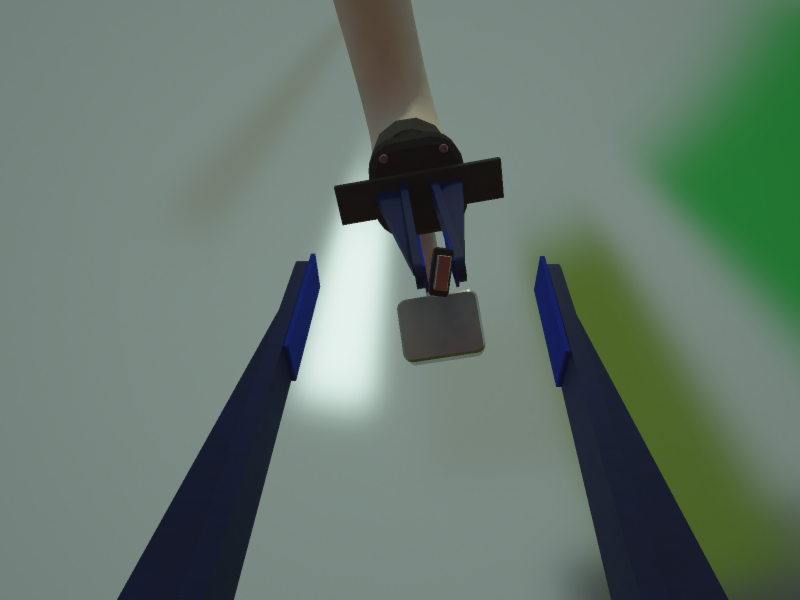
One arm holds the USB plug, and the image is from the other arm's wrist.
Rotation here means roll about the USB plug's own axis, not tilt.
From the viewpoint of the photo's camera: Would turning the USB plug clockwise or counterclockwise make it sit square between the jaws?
Counterclockwise
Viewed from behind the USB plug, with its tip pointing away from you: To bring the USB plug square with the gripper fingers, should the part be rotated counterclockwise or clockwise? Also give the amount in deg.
17 degrees clockwise
